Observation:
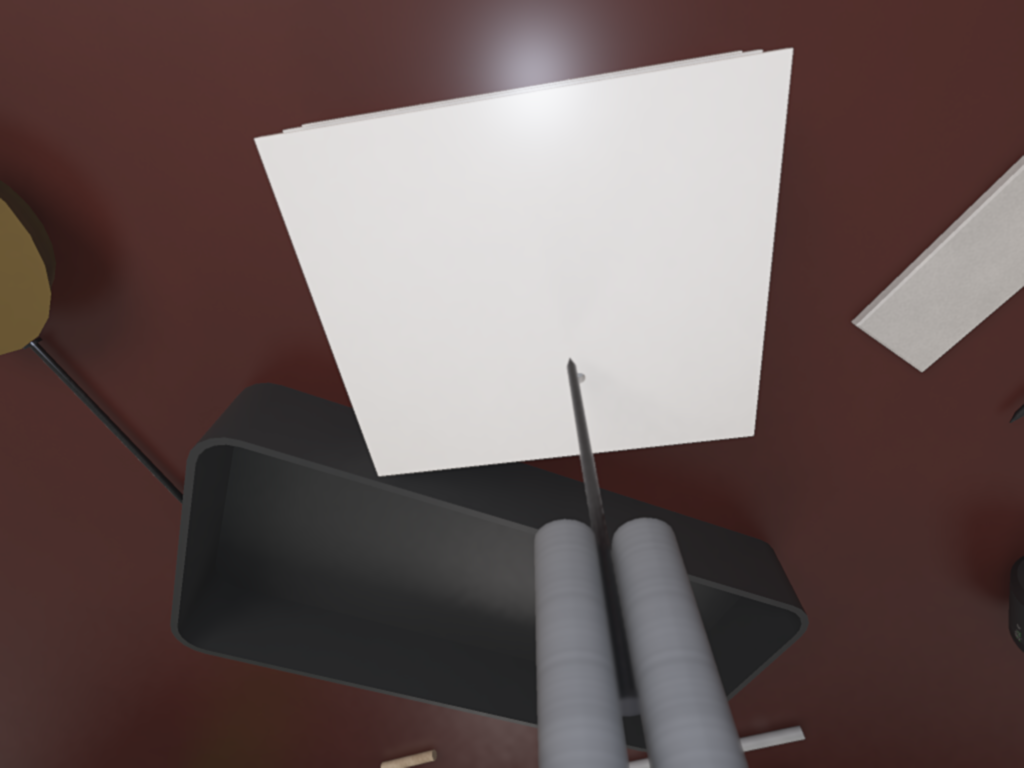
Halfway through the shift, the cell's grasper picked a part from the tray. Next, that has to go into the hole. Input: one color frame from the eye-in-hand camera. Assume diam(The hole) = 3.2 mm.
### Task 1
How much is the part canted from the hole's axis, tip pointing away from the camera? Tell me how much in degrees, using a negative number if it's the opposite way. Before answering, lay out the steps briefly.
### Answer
If it were straight, the part would be seen about 29° from end-on
It's seen about 35° from end-on
Its tail end leans 35 - 29 = 6° further from the camera, so its tip points nearer to the camera
=> -6
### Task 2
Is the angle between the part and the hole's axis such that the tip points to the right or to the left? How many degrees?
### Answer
0 deg
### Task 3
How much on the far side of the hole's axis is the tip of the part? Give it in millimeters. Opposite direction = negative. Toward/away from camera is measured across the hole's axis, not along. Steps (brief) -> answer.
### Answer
Tip at [569, 358], hole at [579, 378]
Gap along the axis ≈ 3.7 mm
Pushed straight in, it lands at [568, 351]
Its miss has a component of 28.3 px nearer to the camera
Scale that way ≈ 3.4 px/mm
Offset = 28.3 / 3.4 = 8.3 mm
=> -8.3
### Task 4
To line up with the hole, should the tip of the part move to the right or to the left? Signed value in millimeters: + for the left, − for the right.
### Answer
-1.5
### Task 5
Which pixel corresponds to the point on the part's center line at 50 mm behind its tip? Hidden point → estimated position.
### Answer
[597, 522]
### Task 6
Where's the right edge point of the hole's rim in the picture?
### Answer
[585, 377]
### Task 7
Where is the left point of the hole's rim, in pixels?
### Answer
[573, 379]
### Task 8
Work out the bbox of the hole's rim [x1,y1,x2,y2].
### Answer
[573, 372, 585, 383]
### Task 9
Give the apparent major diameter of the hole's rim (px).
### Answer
12 px
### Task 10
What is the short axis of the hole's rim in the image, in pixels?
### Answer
11 px
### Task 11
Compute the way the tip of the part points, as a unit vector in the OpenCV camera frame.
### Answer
[-0.02, -0.60, 0.80]
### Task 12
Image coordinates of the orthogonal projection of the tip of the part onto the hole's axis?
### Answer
[580, 385]
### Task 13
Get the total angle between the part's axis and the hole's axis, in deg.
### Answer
6 deg
